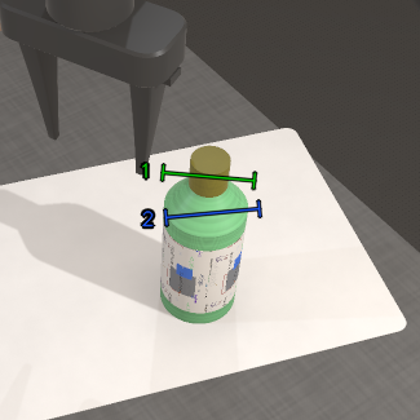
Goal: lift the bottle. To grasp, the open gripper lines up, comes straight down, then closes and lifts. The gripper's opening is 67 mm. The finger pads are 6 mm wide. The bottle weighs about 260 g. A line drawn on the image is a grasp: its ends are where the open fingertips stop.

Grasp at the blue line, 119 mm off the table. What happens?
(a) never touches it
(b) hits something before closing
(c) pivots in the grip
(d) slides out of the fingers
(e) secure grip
d
